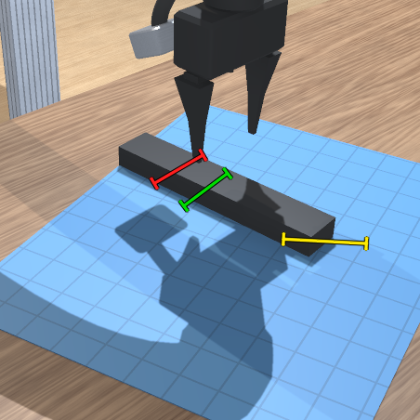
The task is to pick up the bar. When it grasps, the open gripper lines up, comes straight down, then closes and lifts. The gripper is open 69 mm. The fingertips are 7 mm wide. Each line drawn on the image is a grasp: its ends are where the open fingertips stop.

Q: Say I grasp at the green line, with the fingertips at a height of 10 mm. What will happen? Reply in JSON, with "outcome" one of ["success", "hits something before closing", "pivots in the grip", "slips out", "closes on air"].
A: {"outcome": "success"}
